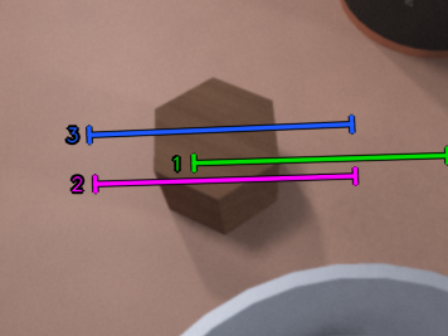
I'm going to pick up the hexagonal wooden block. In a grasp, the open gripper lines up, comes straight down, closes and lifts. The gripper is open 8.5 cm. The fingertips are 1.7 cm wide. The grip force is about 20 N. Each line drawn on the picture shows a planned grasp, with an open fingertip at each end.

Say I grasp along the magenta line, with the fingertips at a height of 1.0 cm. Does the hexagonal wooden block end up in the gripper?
Yes
